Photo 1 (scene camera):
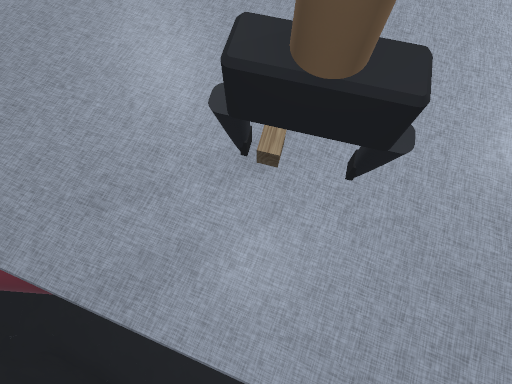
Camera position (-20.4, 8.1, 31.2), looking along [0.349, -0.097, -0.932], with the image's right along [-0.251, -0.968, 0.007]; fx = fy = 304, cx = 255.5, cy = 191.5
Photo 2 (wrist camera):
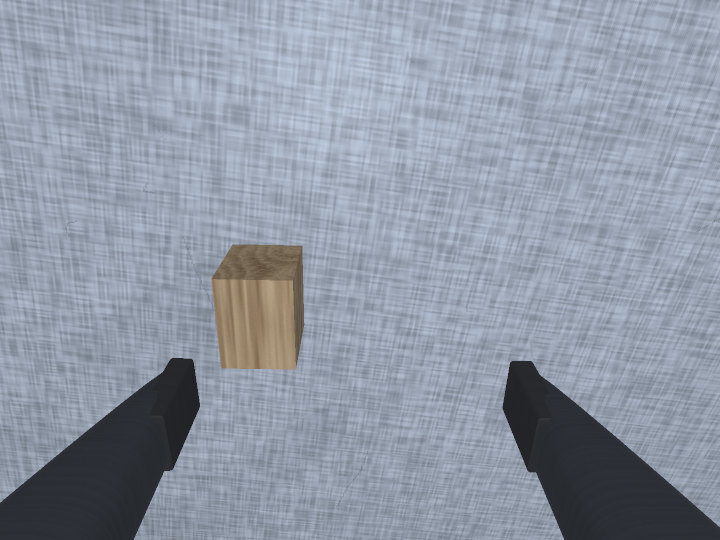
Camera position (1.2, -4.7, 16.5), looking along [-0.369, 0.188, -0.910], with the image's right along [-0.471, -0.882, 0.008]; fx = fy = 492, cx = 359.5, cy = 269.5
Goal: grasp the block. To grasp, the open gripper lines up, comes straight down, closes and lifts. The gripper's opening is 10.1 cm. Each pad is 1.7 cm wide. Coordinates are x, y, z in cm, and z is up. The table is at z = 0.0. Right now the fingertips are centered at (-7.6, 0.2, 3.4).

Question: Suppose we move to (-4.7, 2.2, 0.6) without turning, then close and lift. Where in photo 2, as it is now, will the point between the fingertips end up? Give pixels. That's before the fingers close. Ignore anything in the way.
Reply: (266, 302)

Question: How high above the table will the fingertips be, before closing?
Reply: 0.6 cm

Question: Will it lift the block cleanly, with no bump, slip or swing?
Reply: Yes

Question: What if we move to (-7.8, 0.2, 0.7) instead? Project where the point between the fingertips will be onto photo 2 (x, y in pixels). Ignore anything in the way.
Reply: (355, 344)

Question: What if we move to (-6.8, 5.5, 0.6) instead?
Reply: (224, 379)
